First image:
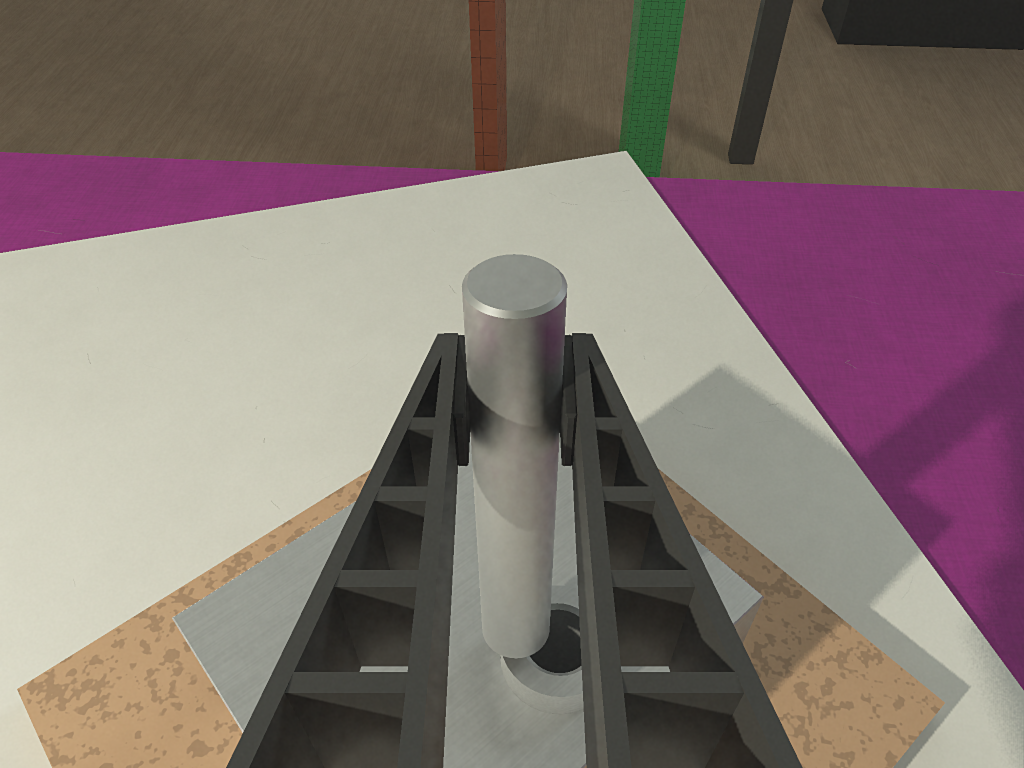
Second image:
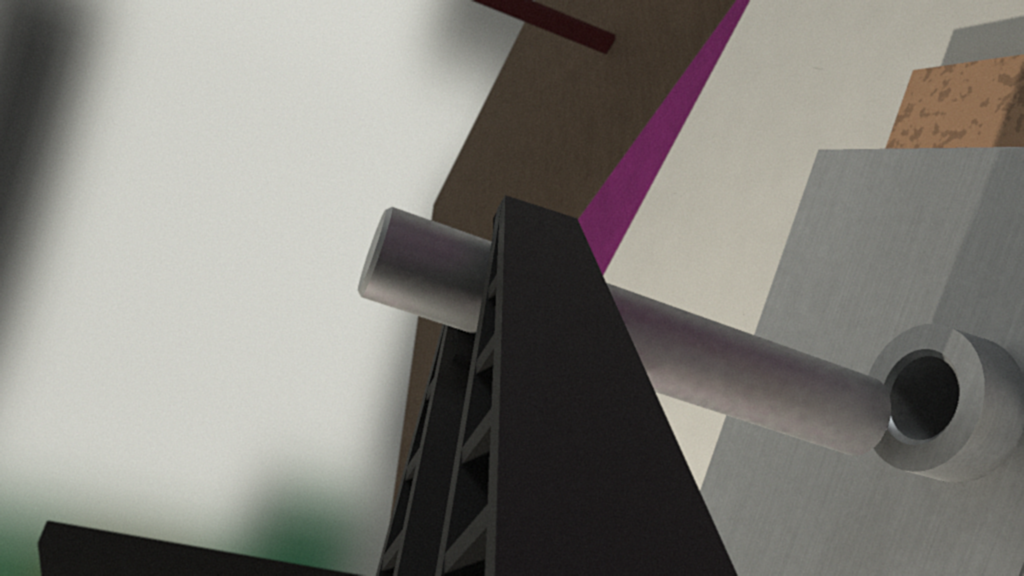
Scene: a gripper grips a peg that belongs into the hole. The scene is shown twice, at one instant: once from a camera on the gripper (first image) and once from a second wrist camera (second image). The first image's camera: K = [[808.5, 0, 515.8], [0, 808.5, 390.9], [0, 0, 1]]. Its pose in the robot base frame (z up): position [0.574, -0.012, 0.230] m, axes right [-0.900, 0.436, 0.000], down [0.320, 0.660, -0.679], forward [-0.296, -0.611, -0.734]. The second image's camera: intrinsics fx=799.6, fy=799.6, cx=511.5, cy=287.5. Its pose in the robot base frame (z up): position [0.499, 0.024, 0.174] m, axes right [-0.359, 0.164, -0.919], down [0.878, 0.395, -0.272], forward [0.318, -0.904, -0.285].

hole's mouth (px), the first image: [559, 638]
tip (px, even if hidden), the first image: [515, 628]
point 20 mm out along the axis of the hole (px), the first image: [563, 590]
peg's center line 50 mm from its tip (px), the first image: [515, 471]
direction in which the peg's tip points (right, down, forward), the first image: [0.00, 0.72, 0.69]
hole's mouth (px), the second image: [918, 396]
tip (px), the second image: [863, 416]
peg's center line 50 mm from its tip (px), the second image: [606, 329]
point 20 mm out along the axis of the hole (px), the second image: [820, 366]
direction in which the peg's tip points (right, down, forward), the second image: [0.92, 0.31, 0.24]
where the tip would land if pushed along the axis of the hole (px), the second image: [878, 421]
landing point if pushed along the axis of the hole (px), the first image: [515, 635]
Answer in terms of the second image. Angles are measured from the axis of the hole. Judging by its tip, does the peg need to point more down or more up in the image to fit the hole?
up
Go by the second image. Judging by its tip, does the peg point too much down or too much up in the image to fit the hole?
down
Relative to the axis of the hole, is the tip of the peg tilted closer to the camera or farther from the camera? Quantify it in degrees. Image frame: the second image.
closer, 2°
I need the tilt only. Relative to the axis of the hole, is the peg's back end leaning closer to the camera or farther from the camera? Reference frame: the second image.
farther
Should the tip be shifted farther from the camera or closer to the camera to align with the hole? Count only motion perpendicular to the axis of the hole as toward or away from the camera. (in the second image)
closer
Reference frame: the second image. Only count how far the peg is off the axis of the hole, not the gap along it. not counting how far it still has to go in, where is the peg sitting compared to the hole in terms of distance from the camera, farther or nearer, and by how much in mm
farther, 6.9 mm
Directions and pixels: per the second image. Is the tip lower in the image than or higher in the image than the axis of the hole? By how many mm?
lower, 5.9 mm
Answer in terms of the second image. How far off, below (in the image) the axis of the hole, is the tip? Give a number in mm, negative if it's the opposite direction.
5.9
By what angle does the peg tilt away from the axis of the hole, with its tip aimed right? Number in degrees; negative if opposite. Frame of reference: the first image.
0
